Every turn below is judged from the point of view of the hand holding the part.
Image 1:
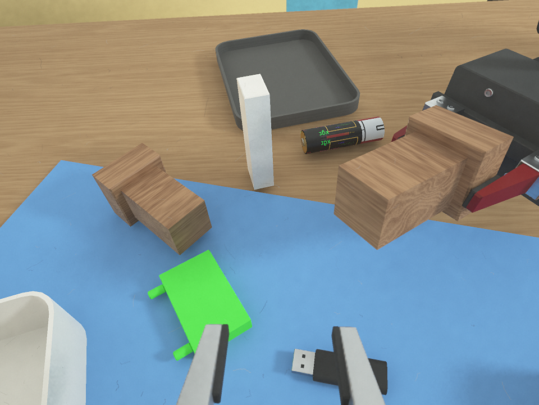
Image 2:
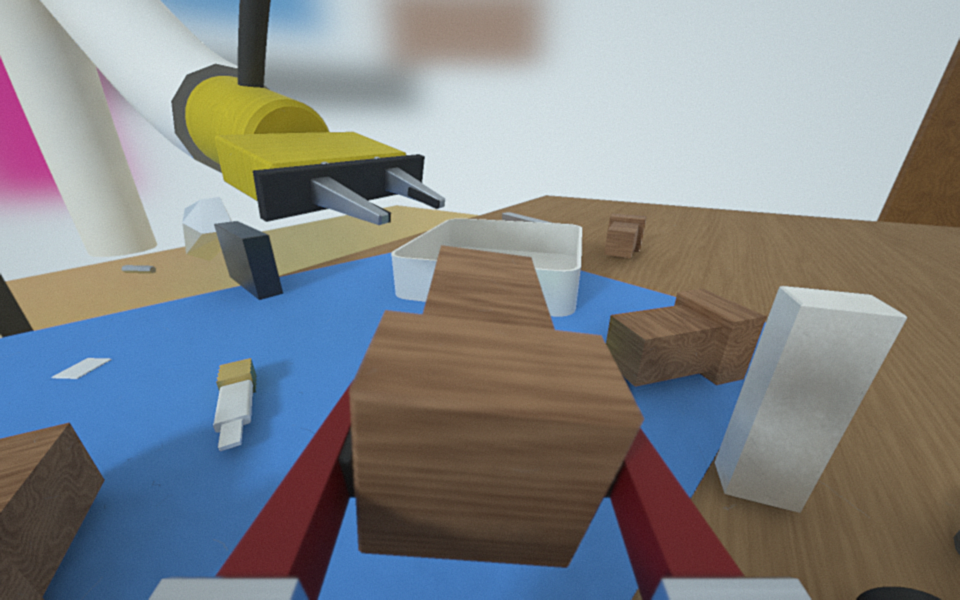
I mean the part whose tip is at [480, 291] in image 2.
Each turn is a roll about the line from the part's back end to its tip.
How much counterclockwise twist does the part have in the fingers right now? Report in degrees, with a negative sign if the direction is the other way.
-7.9
